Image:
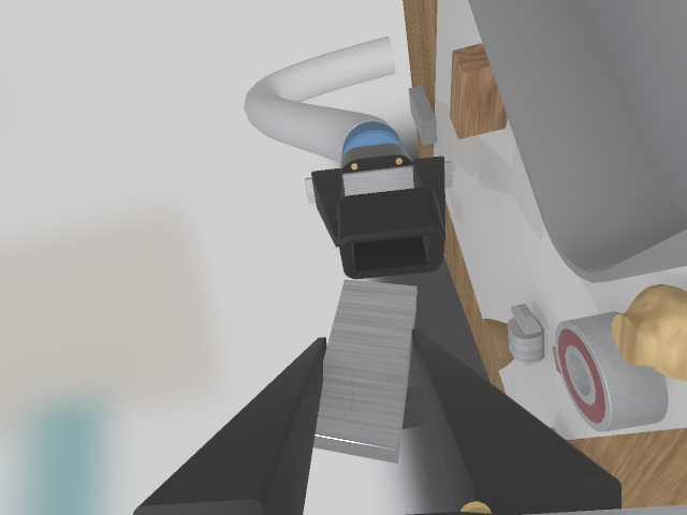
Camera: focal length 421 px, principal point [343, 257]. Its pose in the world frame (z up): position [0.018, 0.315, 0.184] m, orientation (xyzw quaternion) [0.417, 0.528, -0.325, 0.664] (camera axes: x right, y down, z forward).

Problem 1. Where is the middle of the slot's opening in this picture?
[390, 254]
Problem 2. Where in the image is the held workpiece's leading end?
[381, 293]
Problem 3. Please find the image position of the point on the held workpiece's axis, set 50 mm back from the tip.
[361, 398]
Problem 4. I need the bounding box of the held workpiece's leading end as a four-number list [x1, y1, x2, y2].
[344, 279, 417, 306]
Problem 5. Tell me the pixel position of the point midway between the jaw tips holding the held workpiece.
[369, 340]
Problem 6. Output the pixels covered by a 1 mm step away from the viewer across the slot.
1.3
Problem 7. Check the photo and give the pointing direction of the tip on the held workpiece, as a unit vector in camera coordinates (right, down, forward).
[0.21, -0.76, 0.62]
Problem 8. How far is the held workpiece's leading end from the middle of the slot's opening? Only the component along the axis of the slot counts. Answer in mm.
27 mm
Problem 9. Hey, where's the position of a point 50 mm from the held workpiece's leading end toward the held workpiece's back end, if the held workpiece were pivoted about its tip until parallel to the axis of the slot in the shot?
[393, 400]
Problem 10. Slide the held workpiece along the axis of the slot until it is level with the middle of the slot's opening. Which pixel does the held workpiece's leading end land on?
[376, 249]
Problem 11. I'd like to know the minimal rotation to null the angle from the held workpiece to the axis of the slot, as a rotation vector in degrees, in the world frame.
[-13, 5, -1]
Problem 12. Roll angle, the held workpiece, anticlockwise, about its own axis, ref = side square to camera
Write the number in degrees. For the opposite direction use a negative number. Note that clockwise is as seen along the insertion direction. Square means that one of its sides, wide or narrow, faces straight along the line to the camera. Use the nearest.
+9
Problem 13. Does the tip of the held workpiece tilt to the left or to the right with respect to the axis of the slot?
right
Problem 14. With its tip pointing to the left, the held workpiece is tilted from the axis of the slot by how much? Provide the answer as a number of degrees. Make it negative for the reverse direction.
-14
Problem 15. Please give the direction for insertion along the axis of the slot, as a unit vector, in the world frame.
[-0.38, -0.92, -0.07]
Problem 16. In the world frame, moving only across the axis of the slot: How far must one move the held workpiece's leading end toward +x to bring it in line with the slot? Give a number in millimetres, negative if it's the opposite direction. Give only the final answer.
+5
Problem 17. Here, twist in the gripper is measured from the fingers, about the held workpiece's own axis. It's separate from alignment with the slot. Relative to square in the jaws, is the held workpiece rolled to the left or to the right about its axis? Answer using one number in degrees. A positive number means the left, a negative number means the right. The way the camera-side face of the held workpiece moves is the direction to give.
0
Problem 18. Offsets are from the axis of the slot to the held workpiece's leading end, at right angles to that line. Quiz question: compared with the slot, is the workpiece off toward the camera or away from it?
Toward it
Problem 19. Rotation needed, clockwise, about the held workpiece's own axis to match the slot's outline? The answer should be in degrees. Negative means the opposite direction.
0
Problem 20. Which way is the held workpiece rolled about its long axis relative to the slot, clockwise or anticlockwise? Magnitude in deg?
0°
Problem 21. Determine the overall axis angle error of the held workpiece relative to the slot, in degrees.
14°
